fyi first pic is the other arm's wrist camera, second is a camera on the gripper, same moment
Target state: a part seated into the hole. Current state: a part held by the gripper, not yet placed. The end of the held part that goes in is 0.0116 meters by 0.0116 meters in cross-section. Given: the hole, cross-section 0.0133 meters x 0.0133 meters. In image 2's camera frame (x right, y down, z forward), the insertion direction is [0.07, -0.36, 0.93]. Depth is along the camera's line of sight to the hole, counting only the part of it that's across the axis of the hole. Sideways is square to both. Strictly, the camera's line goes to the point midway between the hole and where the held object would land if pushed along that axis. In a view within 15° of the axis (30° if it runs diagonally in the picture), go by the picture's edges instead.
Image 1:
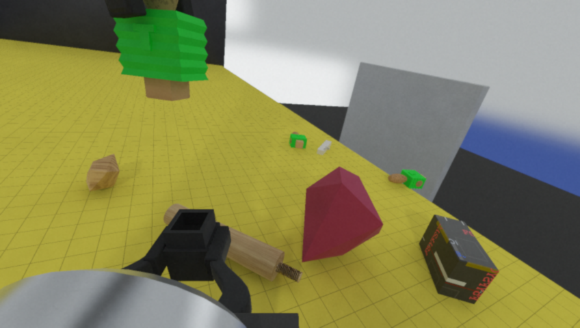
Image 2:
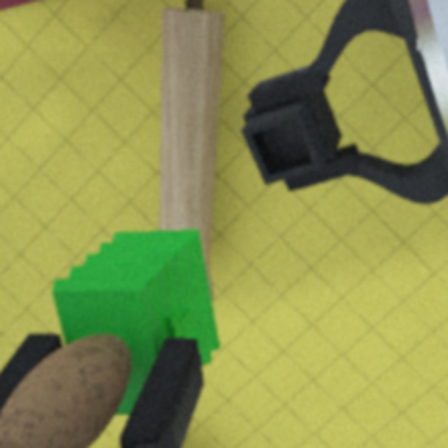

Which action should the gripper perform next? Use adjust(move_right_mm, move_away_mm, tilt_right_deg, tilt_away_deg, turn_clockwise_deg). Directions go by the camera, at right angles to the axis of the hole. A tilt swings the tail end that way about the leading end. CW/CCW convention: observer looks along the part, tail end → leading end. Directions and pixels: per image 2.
adjust(4.3, -10.3, 6, 1, -13)
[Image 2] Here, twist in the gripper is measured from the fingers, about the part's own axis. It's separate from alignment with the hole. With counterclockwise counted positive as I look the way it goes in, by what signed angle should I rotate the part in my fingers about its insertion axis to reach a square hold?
-7.1°
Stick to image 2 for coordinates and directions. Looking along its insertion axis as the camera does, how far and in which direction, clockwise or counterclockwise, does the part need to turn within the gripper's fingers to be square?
It needs to turn 7.1° clockwise in the fingers.
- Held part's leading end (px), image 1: [169, 98]
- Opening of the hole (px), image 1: [190, 220]
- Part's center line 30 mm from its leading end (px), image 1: [161, 14]
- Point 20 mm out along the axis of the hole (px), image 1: [182, 183]
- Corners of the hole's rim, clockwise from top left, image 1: [181, 211], [208, 211], [199, 229], [169, 229]
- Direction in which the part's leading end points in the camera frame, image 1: [-0.09, 0.92, 0.38]
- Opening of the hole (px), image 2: [281, 149]
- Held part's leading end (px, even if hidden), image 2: [185, 272]
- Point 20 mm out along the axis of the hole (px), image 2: [264, 178]
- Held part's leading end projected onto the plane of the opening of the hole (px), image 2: [250, 170]
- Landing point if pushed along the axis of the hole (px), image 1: [191, 206]
